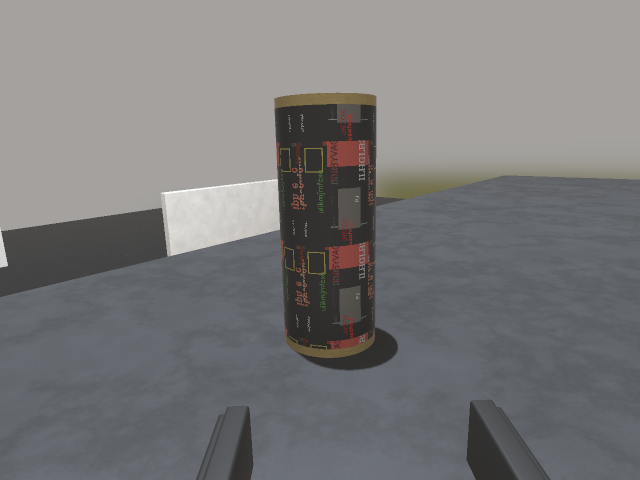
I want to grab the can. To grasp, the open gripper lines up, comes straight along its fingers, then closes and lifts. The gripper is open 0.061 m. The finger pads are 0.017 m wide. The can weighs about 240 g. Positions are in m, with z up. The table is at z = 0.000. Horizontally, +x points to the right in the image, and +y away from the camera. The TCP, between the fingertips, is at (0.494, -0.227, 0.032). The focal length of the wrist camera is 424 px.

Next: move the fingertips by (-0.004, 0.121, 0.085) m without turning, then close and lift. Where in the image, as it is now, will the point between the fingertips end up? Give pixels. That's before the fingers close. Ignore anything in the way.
(330, 131)

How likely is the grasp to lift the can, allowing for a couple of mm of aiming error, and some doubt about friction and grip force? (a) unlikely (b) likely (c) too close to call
c
